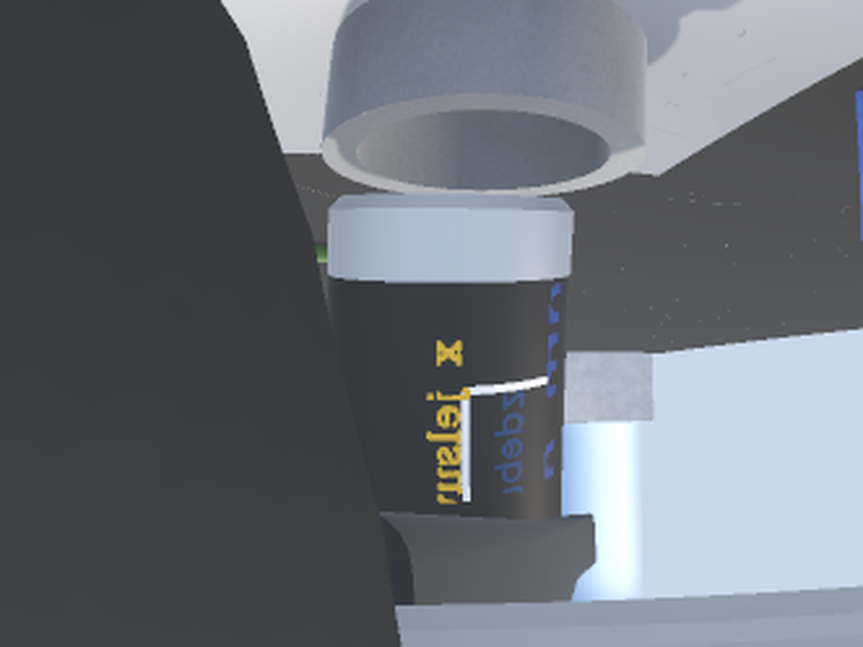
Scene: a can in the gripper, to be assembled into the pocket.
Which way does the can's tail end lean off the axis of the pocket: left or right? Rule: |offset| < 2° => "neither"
neither

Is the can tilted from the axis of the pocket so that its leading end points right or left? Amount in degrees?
Right, 1°

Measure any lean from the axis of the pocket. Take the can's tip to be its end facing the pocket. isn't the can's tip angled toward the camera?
yes

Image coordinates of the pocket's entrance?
(483, 156)

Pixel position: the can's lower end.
(452, 195)

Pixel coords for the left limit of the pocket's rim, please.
(357, 157)

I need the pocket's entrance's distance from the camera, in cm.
12.6 cm

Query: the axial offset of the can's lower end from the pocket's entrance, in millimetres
6.7 mm

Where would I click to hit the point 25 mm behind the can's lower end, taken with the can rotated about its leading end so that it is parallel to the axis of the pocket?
(449, 354)

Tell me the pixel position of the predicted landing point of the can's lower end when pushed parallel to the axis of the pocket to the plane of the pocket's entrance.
(453, 155)
